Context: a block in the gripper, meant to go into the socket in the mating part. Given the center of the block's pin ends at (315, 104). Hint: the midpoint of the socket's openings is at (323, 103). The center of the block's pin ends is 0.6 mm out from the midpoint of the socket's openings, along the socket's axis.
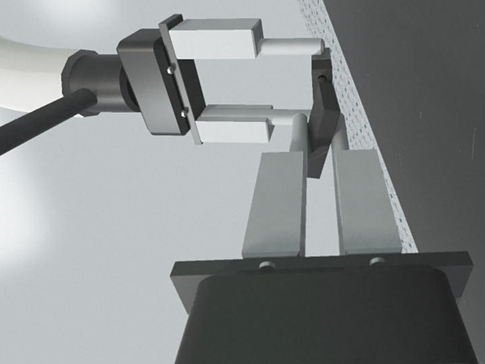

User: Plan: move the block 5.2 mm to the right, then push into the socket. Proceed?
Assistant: No. Swing the block's back end 4° to the left, pivoting on its leading end. Roll it 16° anticlockwise, as seen from its back end. Then make that move, and guide it straight in.
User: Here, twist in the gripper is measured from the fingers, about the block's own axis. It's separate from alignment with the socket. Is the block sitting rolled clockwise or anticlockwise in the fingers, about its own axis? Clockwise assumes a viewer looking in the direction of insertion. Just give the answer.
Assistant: Clockwise
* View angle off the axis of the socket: 30°
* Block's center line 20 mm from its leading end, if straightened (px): (315, 121)
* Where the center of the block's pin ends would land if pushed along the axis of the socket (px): (315, 103)
